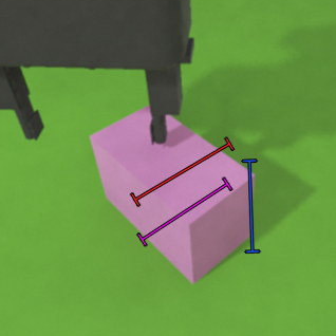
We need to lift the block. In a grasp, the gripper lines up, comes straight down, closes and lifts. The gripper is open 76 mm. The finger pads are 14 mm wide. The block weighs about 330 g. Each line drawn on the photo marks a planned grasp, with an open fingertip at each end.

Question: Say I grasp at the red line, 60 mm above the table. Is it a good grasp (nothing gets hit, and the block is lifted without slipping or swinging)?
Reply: Yes.
